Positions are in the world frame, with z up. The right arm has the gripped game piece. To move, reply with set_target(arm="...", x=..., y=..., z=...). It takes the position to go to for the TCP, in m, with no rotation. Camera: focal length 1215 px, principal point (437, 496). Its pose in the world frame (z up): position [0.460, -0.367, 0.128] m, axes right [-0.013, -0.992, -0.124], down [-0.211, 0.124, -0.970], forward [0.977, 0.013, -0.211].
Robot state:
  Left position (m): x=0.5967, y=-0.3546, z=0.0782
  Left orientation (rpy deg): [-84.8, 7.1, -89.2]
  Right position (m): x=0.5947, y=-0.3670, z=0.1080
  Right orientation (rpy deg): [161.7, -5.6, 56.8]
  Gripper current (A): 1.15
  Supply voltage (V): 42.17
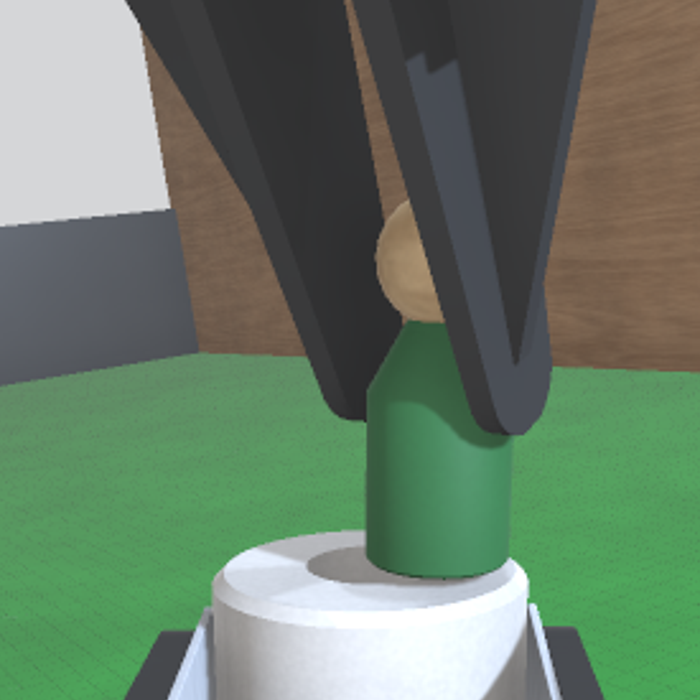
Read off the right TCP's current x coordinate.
0.5947
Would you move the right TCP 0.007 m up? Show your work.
Now at x=0.5947, y=-0.3670, z=0.1080
Move by x=0.0000, y=0.0000, z=0.0070
x: 0.5947 + 0.0000 = 0.5947
y: -0.3670 + 0.0000 = -0.3670
z: 0.1080 + 0.0070 = 0.1150
=> set_target(arm="right", x=0.5947, y=-0.3670, z=0.1150)
